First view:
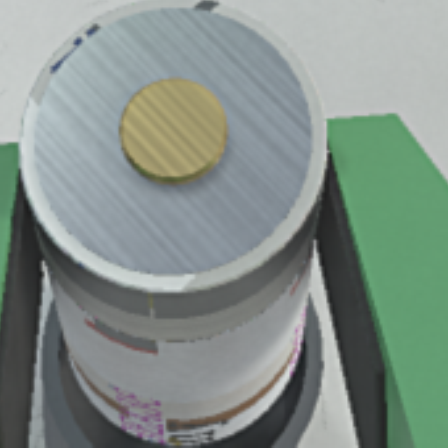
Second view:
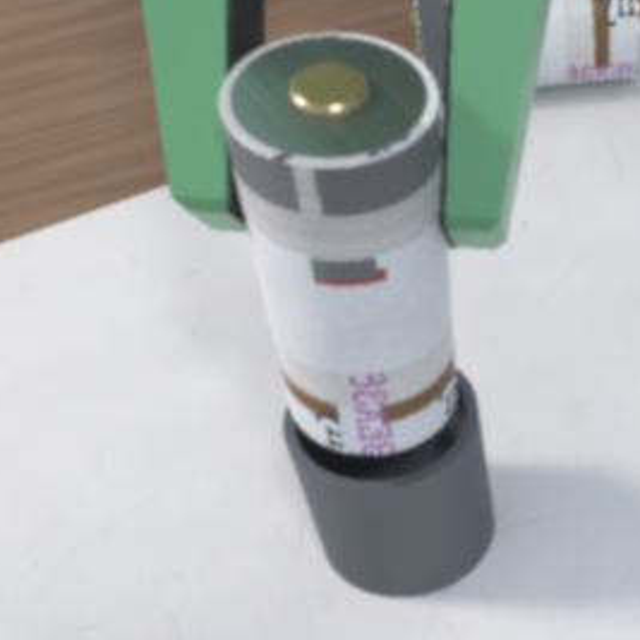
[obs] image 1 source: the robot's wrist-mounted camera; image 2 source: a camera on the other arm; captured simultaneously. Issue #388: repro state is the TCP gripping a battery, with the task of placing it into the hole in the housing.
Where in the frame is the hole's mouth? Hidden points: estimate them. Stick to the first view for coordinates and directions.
(183, 349)
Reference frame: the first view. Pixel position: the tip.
(184, 317)
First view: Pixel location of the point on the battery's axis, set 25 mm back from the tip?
(179, 237)
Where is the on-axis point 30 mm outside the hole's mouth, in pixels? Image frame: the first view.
(203, 264)
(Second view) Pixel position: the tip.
(373, 392)
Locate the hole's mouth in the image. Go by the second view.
(380, 415)
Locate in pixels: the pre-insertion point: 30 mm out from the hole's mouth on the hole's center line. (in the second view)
(342, 262)
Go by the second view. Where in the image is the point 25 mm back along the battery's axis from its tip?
(354, 263)
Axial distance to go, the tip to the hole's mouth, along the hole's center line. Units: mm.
6.6 mm
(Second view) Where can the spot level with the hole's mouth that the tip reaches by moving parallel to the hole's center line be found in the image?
(380, 422)
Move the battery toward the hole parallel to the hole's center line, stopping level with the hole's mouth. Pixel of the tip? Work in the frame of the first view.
(180, 334)
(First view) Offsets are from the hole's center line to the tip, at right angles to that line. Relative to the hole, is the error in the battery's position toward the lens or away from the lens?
Away from the lens
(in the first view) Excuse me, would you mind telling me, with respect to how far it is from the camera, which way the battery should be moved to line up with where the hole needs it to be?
Nearer the camera
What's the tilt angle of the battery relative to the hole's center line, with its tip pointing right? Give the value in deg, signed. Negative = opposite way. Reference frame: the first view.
5
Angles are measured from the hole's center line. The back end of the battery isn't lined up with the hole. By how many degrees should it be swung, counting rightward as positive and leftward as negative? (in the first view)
+5°
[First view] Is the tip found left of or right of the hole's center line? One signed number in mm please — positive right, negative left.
-0.7
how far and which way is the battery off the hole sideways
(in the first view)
0.7 mm left
